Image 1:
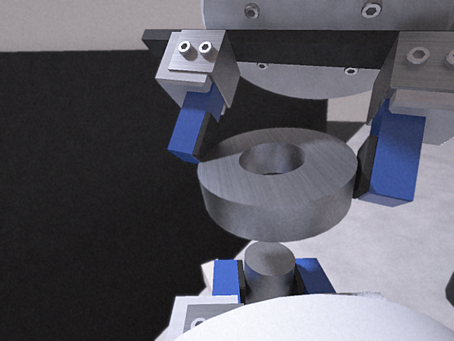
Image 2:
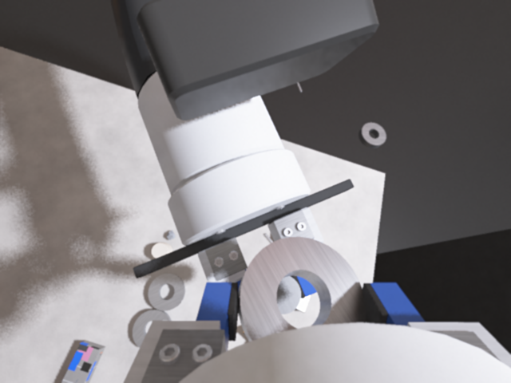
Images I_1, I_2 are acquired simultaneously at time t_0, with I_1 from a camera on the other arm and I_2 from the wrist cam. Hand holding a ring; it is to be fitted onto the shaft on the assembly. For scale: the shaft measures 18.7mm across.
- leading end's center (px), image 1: [273, 189]
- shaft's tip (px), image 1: [269, 256]
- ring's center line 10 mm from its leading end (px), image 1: [271, 163]
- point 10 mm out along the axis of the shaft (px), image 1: [270, 234]
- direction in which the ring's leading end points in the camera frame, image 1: [0.16, 0.84, 0.52]
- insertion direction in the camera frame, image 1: [0.02, 0.92, 0.38]
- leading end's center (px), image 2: [295, 301]
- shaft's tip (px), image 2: [282, 294]
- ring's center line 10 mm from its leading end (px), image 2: [302, 299]
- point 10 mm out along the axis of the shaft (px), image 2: [286, 295]
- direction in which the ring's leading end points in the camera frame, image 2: [-0.12, 0.46, 0.88]
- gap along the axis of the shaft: 27.7 mm
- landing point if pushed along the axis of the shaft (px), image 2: [283, 295]
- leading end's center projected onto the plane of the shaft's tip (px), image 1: [269, 255]

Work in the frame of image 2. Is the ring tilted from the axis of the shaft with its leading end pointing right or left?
left

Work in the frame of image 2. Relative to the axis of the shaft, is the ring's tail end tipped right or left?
right

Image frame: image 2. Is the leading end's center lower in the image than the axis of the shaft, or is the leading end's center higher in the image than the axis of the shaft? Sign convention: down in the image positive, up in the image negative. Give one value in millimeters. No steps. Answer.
0.7

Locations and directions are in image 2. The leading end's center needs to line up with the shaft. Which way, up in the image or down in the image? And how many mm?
0.7 mm up

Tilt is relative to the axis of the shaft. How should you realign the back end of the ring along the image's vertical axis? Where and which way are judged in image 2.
Tilt it down
